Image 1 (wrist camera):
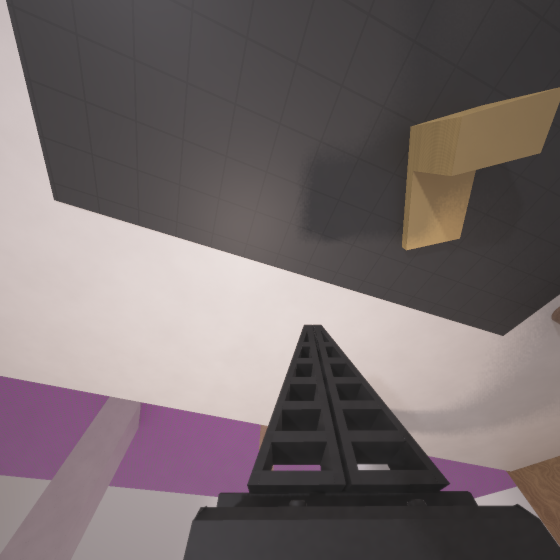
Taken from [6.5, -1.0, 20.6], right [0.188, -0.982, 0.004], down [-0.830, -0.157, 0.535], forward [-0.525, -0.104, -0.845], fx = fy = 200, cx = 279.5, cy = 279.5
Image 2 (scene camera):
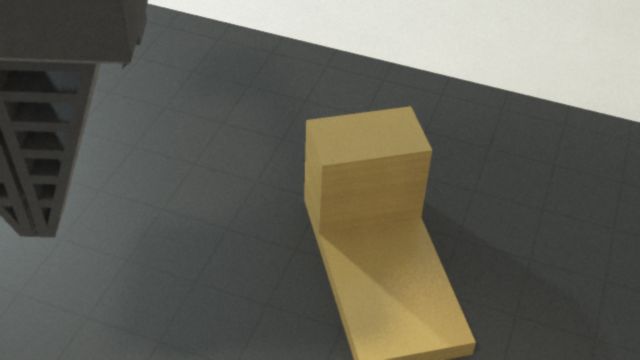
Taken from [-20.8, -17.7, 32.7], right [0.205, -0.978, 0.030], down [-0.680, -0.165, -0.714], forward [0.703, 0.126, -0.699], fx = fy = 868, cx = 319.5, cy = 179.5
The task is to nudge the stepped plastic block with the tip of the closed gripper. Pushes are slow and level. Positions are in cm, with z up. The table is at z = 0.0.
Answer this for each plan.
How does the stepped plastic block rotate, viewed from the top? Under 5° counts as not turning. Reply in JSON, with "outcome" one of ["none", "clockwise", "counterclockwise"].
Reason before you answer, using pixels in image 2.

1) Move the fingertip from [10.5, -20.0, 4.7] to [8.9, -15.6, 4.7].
Center of mass: [372, 207]
Path: [486, 159] to [389, 167]
The line of the push goes through the center of mass.
That leaves almost no lever to turn it.
Answer: {"outcome": "none"}
